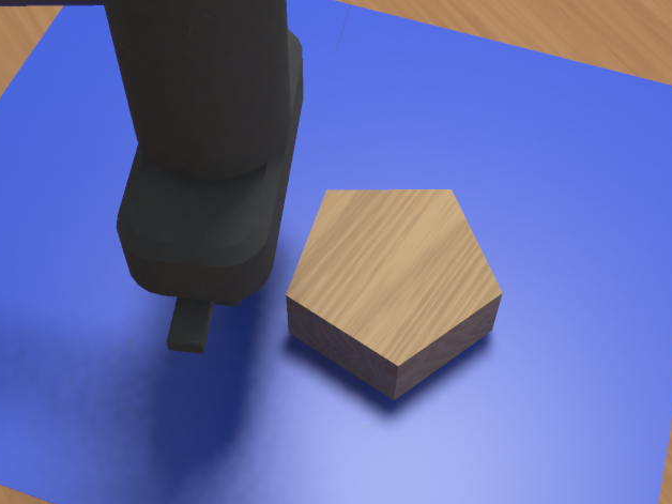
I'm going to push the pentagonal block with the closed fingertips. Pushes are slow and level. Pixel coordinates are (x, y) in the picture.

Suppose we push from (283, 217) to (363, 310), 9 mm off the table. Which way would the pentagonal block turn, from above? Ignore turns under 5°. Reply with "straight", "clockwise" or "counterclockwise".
counterclockwise
